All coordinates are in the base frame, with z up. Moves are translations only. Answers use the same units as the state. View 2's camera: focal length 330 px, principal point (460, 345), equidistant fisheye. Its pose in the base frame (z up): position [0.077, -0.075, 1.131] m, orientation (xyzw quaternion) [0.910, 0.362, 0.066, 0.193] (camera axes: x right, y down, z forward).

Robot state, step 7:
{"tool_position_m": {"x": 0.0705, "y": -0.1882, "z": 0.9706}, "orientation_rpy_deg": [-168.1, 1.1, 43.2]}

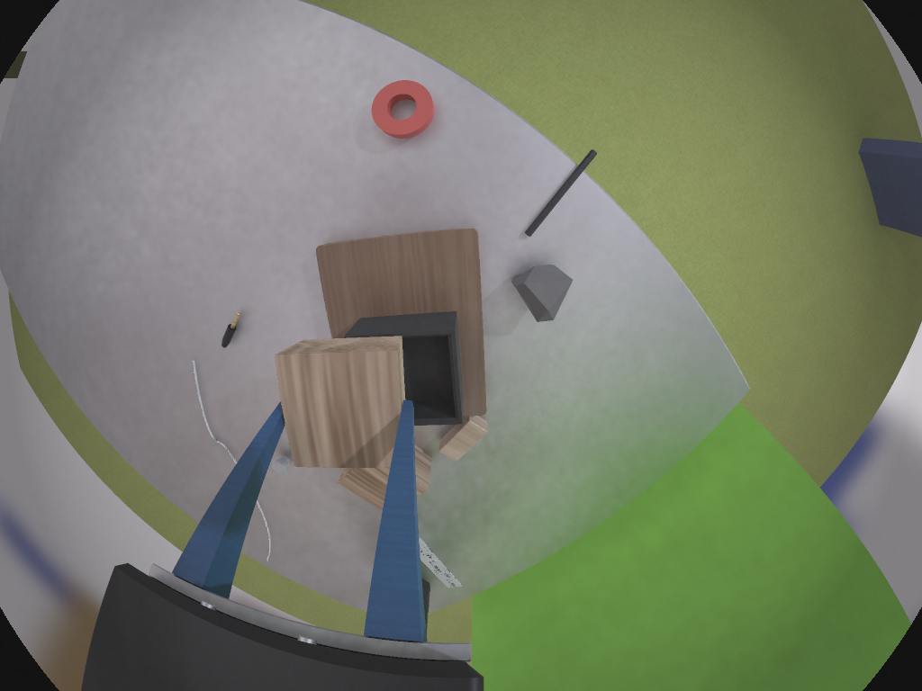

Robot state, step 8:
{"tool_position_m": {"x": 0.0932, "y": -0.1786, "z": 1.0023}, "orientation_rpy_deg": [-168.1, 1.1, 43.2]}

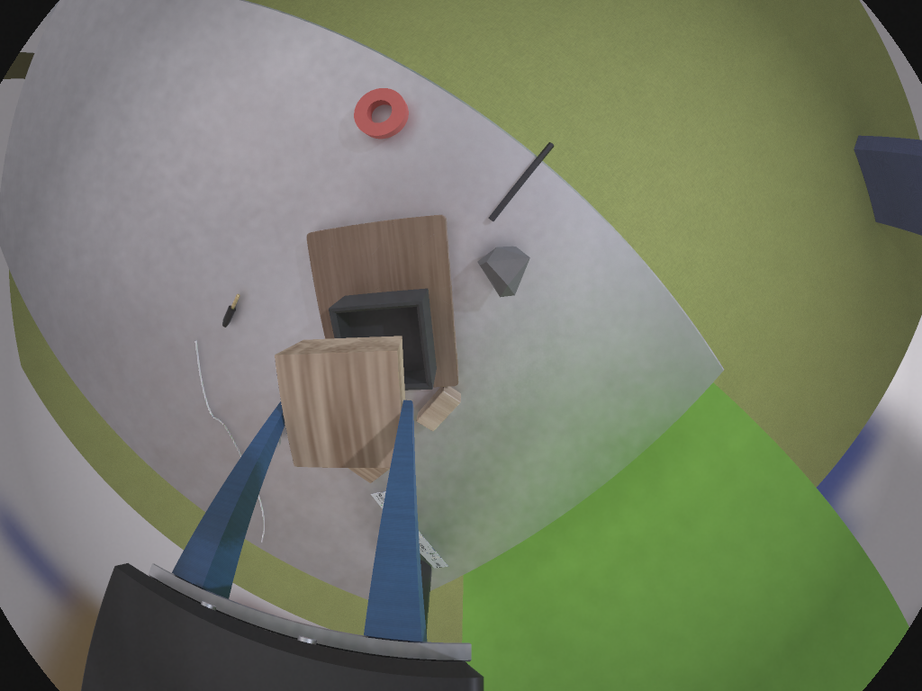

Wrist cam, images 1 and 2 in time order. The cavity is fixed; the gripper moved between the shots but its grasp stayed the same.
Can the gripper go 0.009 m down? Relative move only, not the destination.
{"x": 0.0000, "y": 0.0000, "z": -0.0090}
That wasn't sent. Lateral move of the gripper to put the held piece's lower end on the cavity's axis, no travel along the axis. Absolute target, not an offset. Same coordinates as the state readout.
{"x": 0.0957, "y": -0.1792, "z": 1.0023}
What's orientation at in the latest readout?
[-168.1, 1.1, 43.2]
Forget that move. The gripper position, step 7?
{"x": 0.0705, "y": -0.1882, "z": 0.9706}
